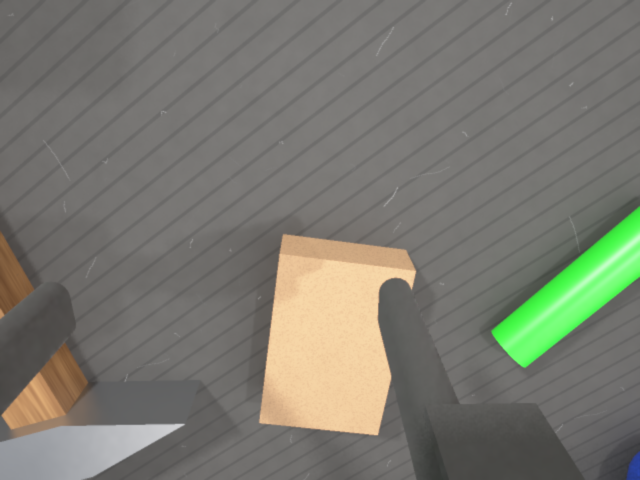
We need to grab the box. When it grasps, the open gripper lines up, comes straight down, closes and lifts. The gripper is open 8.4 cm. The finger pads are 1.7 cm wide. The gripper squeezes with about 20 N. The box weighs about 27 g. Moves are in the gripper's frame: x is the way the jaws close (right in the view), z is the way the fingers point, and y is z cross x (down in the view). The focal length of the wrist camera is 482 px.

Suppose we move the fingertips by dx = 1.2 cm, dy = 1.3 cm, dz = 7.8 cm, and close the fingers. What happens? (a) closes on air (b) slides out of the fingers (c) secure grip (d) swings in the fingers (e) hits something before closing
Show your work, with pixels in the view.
Open fingertips: [190, 245] and [382, 243]
Their height above the table: 0.4 cm
Way in: a finger hits the box at [390, 269].
Answer: e
